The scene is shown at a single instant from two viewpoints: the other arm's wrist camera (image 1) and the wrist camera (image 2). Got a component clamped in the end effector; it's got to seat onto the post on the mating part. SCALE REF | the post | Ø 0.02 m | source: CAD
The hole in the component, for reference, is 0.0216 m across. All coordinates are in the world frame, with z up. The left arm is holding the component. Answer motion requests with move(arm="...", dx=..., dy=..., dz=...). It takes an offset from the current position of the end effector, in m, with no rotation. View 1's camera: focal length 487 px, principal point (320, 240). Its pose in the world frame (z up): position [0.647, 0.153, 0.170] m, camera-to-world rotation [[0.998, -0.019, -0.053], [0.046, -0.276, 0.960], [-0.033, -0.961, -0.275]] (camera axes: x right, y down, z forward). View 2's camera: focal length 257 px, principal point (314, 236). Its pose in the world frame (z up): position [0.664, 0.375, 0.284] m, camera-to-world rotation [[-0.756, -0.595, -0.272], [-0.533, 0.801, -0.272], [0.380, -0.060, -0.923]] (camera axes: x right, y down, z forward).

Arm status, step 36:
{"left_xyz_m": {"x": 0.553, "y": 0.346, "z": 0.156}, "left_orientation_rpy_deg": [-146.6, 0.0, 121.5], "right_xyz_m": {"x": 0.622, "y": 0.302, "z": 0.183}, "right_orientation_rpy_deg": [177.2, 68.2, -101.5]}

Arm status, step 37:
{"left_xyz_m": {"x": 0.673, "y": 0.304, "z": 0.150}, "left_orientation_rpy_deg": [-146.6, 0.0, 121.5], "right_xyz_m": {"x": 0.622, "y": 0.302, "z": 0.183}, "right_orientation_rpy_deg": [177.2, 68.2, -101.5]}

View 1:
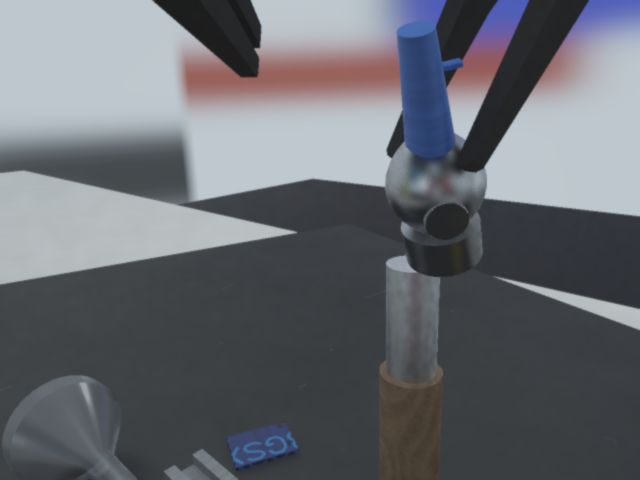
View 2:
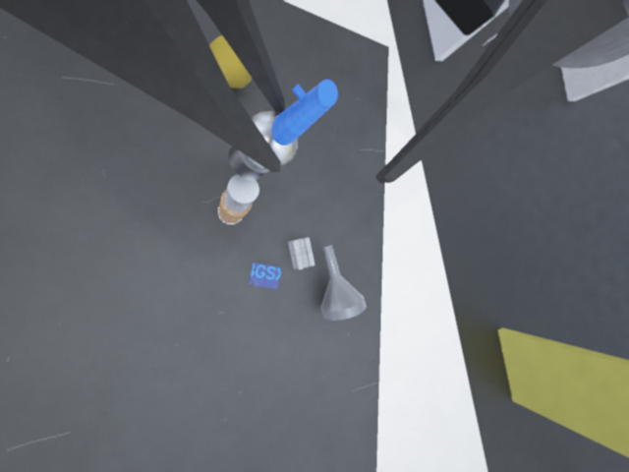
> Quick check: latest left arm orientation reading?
[-146.6, 0.0, 121.5]
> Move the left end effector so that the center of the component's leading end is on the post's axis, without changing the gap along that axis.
move(arm="left", dx=-0.008, dy=0.013, dz=0.000)
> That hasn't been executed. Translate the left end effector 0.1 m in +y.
move(arm="left", dx=0.000, dy=0.100, dz=0.000)
